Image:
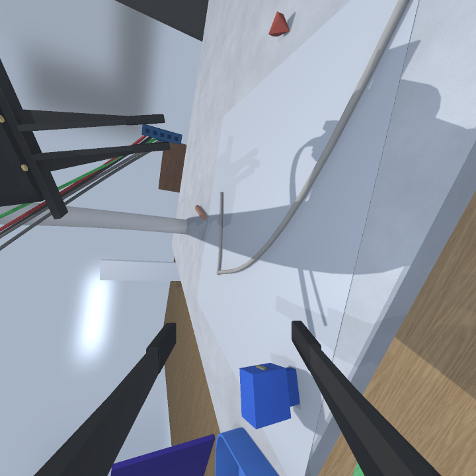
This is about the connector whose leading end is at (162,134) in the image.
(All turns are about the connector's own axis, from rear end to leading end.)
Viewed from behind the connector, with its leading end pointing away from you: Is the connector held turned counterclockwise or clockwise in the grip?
counterclockwise

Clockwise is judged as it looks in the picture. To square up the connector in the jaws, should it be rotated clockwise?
no

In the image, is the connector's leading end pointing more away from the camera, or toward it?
toward
